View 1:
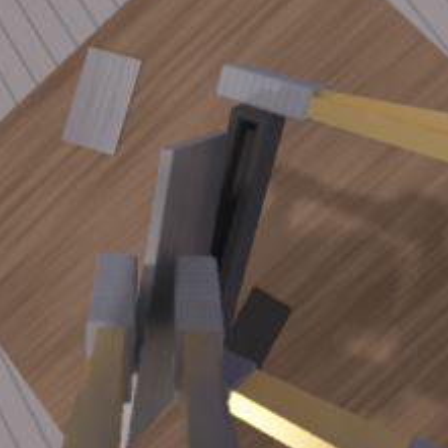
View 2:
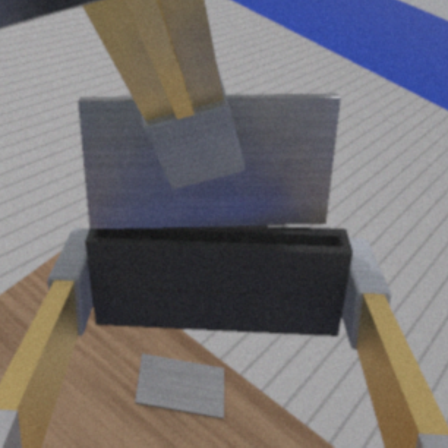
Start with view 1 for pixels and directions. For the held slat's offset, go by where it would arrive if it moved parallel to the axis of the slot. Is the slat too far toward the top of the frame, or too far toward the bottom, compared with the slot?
Too far toward the bottom
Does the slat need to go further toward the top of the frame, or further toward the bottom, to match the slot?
Further toward the top
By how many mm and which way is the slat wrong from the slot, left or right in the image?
2 mm left
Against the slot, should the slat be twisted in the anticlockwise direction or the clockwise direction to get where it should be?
clockwise
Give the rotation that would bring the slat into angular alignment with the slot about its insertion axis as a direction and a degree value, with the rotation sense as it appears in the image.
clockwise 5 deg
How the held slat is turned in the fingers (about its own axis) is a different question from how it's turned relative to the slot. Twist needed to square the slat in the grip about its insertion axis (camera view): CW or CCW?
CCW
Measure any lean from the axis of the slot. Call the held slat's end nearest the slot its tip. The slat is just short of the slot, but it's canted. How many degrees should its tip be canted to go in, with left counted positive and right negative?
+4°
